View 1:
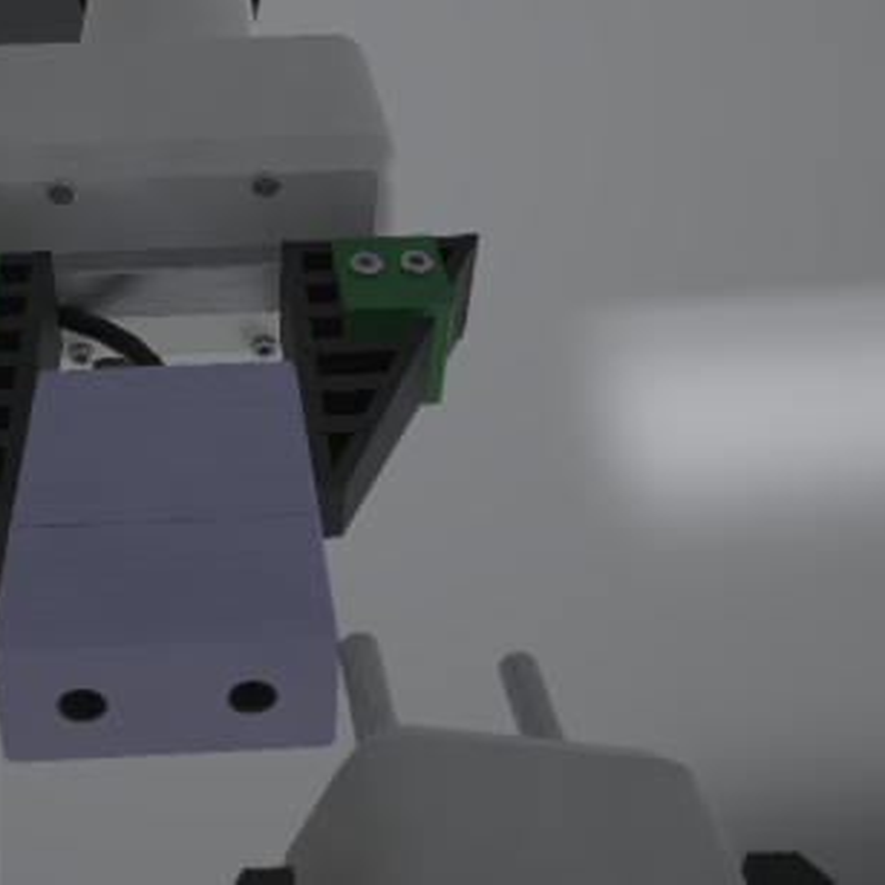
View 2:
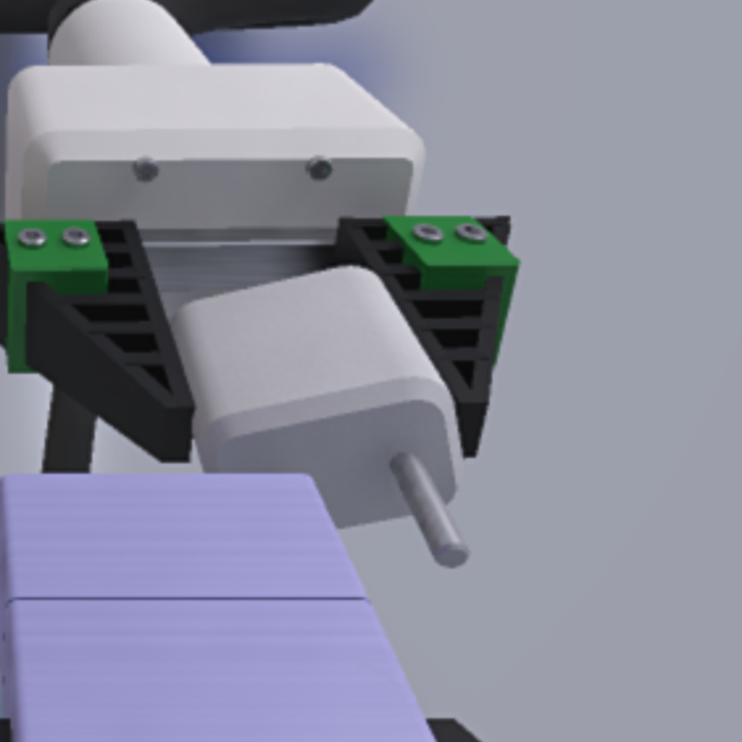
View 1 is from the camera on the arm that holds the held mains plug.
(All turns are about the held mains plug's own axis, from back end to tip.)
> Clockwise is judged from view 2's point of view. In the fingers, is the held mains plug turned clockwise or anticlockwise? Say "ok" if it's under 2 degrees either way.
Anticlockwise
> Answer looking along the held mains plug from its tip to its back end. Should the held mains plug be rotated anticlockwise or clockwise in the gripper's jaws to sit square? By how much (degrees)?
19 degrees clockwise
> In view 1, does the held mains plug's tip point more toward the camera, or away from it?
Away
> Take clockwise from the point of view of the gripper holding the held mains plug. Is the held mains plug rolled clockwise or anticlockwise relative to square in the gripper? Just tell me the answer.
Clockwise
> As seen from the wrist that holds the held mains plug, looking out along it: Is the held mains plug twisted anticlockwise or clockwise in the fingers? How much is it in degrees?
19 degrees clockwise
